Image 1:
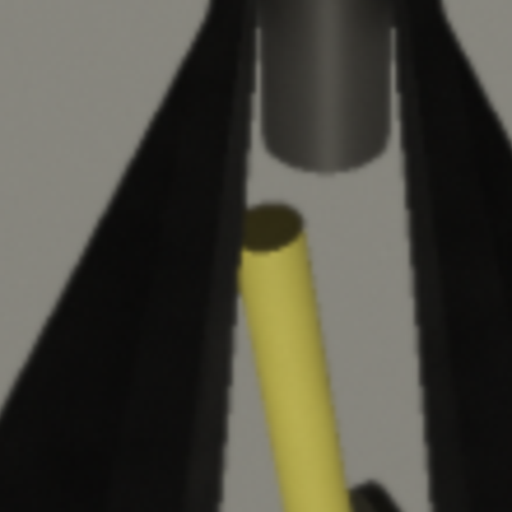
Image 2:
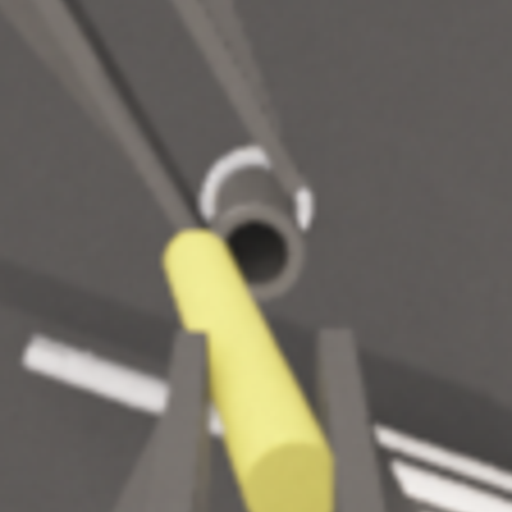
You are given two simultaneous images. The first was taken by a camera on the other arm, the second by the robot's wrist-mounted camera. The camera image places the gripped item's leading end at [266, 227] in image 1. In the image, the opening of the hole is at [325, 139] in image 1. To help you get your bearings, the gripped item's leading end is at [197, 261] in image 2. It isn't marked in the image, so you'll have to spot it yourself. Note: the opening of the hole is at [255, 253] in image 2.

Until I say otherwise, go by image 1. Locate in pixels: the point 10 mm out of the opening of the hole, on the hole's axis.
[325, 222]

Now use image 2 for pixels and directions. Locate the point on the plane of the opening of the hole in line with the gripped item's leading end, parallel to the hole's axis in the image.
[199, 248]

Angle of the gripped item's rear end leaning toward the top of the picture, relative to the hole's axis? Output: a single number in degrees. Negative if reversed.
0

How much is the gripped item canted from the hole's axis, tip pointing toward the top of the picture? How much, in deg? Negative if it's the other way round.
0

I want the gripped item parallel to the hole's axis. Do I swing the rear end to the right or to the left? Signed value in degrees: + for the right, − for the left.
-8

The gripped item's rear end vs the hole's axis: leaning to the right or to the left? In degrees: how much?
right, 8°

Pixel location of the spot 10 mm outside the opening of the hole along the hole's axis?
[254, 271]

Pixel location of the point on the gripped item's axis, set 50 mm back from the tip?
[251, 388]

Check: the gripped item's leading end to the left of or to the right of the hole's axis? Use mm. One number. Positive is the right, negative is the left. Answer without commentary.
-7.0

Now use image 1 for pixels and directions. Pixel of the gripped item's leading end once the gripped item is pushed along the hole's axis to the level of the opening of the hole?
[265, 163]

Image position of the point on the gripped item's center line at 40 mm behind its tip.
[316, 504]

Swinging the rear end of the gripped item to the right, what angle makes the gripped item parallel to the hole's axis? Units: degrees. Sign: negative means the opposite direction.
-7
